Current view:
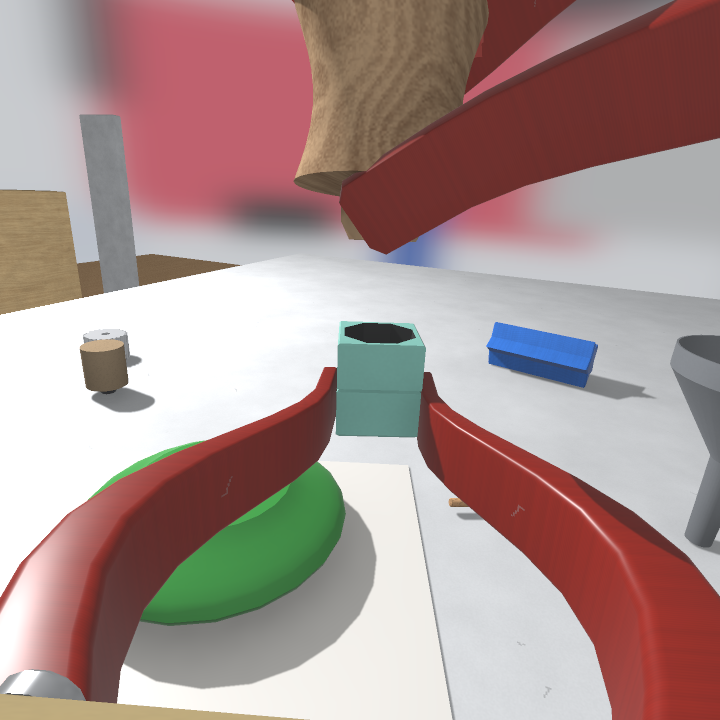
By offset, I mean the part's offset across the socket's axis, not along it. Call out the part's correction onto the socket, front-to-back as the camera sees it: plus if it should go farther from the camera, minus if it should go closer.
+9 mm

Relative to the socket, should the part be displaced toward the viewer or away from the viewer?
Away from the viewer

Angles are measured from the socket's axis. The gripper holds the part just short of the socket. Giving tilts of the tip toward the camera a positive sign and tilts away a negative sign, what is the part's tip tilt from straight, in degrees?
+6°

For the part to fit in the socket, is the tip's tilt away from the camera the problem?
No

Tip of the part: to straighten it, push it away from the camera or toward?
Away
